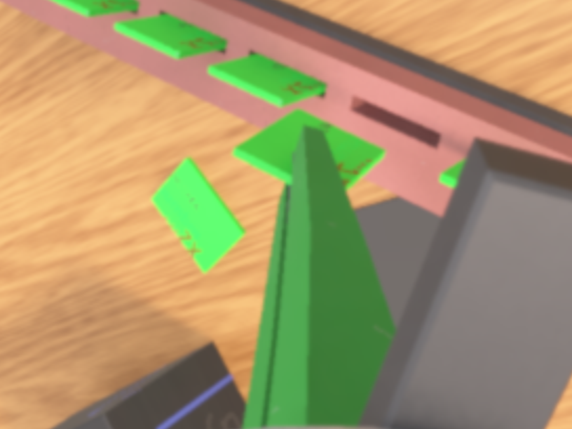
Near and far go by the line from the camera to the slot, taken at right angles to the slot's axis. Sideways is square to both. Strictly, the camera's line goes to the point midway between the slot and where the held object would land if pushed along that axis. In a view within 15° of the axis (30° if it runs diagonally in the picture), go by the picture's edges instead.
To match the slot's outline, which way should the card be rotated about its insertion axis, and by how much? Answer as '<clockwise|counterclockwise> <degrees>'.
counterclockwise 5

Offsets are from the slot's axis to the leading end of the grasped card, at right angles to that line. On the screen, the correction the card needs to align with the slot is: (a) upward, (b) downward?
(b) downward

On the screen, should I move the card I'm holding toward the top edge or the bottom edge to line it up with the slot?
bottom

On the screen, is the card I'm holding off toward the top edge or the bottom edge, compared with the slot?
top

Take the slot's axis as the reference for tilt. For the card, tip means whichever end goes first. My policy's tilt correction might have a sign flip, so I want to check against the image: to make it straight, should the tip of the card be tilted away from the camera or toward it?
The tip should be tilted toward the camera.

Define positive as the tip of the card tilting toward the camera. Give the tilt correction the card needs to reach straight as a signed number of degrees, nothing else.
6

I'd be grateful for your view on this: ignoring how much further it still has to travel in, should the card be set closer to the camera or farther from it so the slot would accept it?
closer

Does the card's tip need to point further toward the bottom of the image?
Yes
